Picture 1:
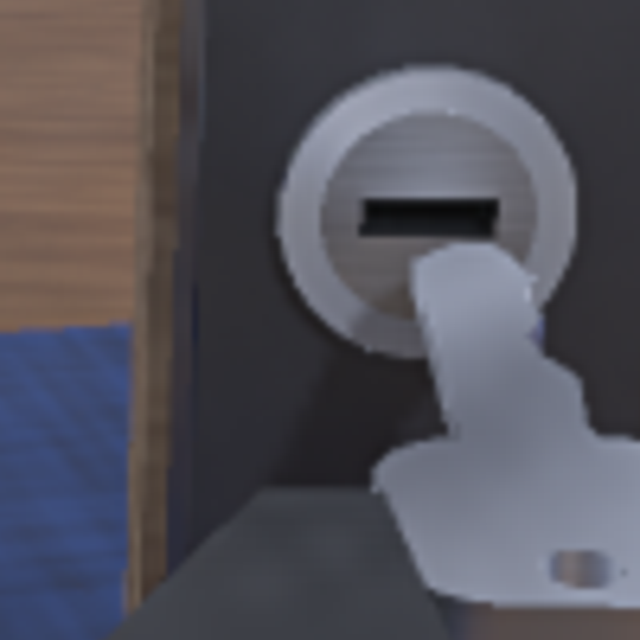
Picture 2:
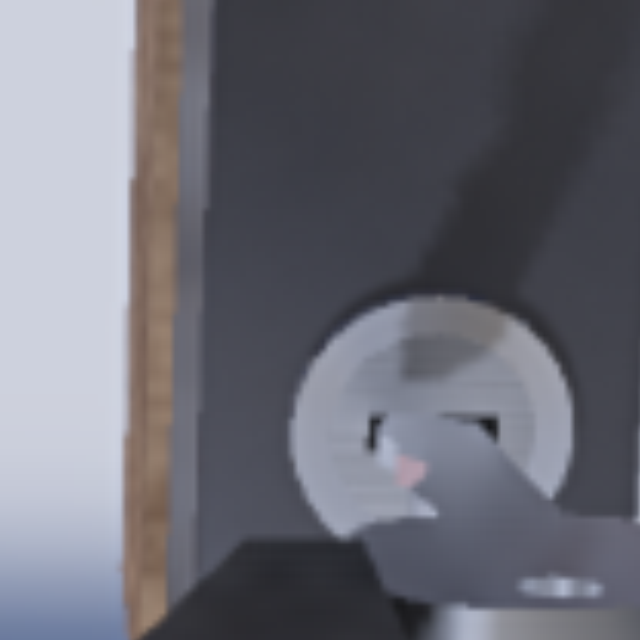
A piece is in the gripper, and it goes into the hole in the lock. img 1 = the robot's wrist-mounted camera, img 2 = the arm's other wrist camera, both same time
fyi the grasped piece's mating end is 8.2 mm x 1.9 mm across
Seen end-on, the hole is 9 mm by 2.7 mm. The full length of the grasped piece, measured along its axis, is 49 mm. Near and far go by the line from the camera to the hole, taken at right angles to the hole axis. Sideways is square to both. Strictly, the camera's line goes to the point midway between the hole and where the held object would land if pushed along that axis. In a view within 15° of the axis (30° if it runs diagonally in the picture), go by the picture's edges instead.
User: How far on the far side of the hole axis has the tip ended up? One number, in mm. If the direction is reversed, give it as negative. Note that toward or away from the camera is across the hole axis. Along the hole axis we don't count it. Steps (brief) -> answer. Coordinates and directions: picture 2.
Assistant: Picture 2: tip at [407, 428], hole at [432, 433]
Picture 1: tip at [472, 258], hole at [428, 217]
Let g be the gap along the axis, d the offset away from picture 2's camera, and s the offset to the right in picture 2
s ≈ -1.4 mm
In picture 2 it looks -1.1 mm out along the axis: 0.32 g + 0.95 d + 0.01 s = -1.1
In picture 1 it looks 3.5 mm out along the axis: 0.3 g - 0.95 d + 0.03 s = 3.5
Solving: g = 4.0 mm, d = -2.5 mm
So: -2.5
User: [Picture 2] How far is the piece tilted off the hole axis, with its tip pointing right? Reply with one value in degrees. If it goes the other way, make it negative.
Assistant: -3
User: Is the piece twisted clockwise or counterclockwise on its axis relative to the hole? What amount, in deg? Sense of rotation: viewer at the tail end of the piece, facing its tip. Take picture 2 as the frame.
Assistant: 1° counterclockwise
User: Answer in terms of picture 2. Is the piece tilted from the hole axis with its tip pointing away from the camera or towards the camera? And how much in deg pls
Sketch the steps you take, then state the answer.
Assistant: If it were straight, the piece would be seen about 18° from end-on
It's seen about 15° from end-on
Its tail end leans 18 - 15 = 3° towards the camera, so its tip points away from the camera
So: 3° away
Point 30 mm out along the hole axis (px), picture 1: [498, 366]
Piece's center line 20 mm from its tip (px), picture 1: [513, 384]
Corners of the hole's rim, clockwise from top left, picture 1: [361, 196], [498, 199], [496, 238], [359, 236]
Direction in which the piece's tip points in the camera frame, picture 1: [0.03, -0.34, 0.94]
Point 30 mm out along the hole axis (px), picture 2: [511, 582]
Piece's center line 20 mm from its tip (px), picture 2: [463, 498]
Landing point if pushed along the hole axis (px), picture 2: [399, 411]
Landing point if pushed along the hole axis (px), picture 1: [463, 240]
